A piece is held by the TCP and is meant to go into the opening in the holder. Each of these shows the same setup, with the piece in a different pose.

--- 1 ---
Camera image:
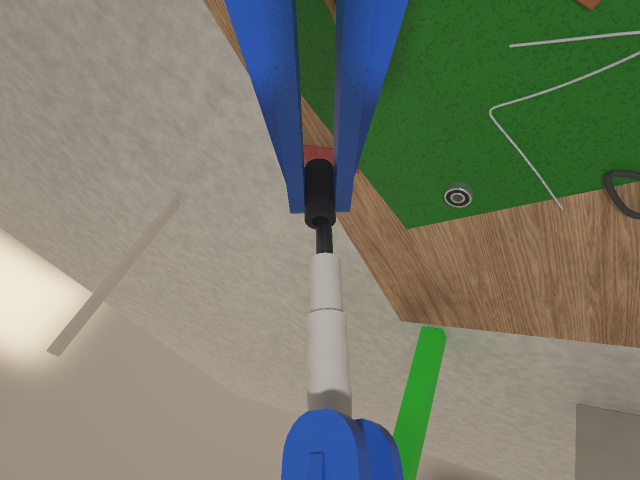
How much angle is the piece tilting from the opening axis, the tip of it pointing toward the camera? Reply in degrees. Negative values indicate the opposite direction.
0

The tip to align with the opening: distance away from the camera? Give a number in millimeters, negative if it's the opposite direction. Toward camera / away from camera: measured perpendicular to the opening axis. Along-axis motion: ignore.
-1

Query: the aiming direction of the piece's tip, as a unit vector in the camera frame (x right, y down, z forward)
[-0.02, -0.82, 0.56]

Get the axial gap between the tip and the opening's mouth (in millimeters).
2 mm

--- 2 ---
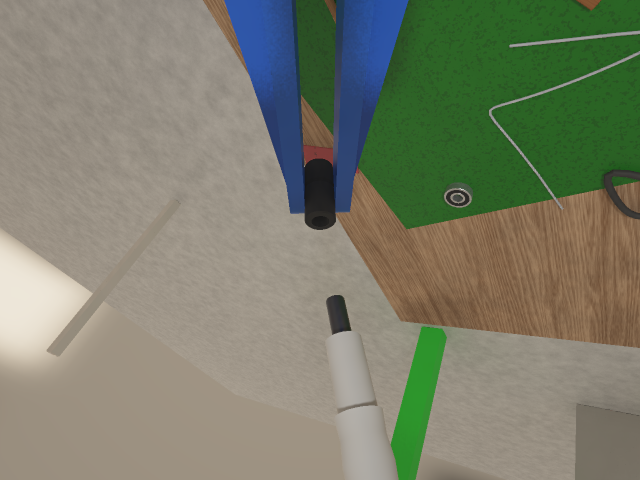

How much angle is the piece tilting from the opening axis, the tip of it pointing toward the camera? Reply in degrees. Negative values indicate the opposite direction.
-5

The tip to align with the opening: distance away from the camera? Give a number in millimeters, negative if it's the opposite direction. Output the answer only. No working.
+2

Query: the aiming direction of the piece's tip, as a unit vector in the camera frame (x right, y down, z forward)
[-0.15, -0.76, 0.63]

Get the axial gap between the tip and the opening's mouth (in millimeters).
27 mm

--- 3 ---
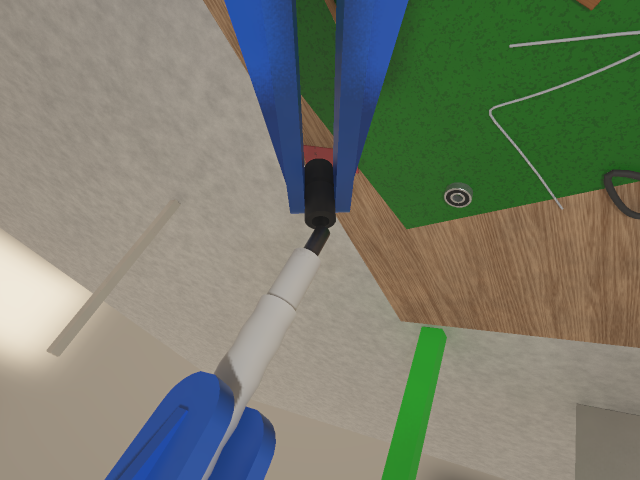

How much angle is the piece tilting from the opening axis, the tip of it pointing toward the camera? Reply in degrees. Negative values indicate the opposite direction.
-6

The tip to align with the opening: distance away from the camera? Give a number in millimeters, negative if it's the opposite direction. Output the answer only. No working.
-1

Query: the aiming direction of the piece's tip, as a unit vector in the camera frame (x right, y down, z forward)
[0.41, -0.71, 0.58]

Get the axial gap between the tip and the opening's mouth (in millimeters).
3 mm

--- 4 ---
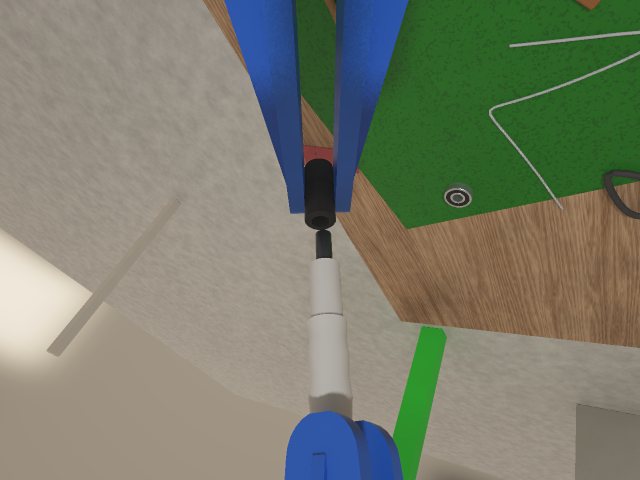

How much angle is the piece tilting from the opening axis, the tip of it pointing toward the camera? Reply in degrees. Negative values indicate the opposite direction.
0

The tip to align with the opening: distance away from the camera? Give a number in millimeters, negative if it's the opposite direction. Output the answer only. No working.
-3

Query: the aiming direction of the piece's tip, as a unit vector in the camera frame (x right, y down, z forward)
[-0.03, -0.83, 0.56]

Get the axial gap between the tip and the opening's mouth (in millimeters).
2 mm

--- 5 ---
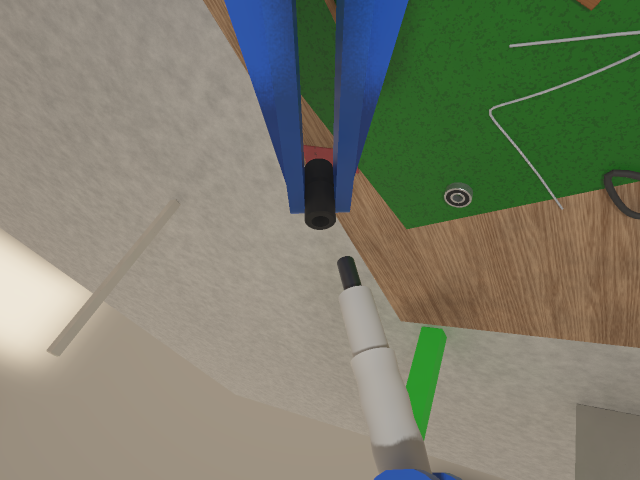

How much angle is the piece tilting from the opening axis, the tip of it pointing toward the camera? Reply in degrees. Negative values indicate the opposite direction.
-6

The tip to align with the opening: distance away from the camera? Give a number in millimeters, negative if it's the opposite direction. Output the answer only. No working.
+1

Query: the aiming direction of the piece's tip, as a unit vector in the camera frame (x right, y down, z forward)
[-0.18, -0.75, 0.63]

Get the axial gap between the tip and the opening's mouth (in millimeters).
15 mm

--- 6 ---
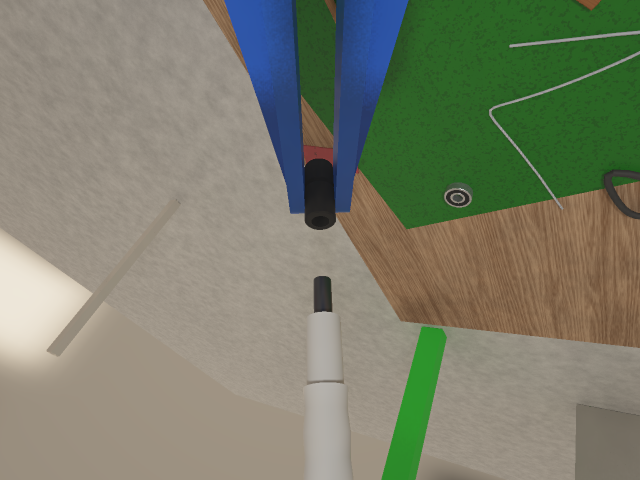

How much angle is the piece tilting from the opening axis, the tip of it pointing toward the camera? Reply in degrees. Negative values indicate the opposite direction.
0

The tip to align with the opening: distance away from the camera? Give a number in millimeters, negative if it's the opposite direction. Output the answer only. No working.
0

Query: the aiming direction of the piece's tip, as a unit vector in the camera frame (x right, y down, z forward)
[-0.02, -0.83, 0.56]

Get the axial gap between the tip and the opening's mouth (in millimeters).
20 mm

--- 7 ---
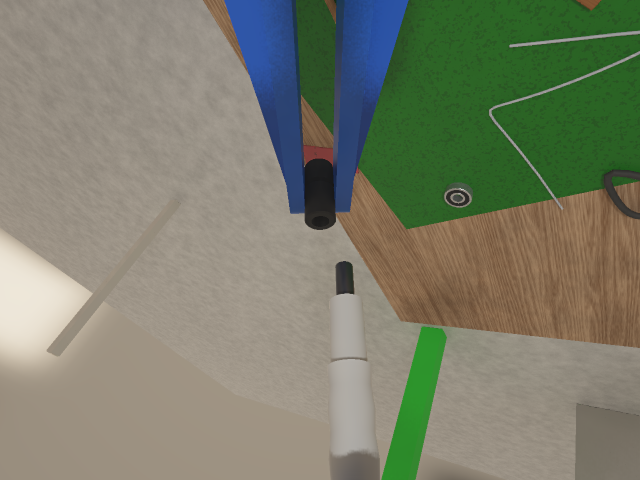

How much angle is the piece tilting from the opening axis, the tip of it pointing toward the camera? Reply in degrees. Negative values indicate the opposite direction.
-3

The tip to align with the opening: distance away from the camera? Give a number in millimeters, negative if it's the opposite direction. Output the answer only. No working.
0

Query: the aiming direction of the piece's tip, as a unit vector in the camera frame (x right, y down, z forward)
[-0.01, -0.80, 0.60]

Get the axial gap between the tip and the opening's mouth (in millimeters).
16 mm

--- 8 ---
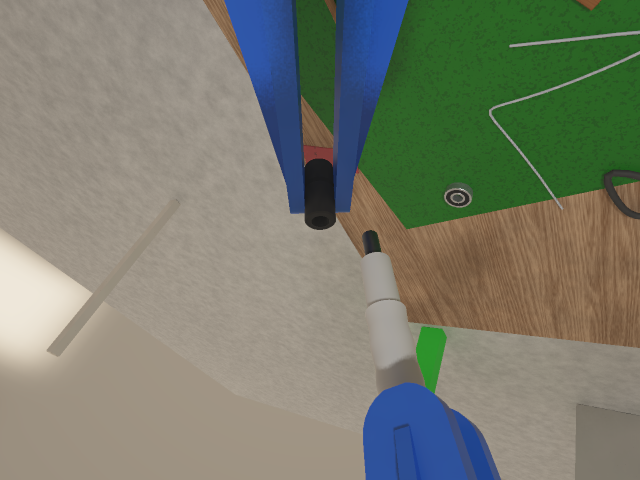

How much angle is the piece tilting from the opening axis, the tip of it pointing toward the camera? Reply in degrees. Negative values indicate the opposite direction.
-12

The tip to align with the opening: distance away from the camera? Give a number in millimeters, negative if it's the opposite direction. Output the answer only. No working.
-6

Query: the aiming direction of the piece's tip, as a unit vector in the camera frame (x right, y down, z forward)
[-0.05, -0.70, 0.72]

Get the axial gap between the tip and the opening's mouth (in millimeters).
3 mm
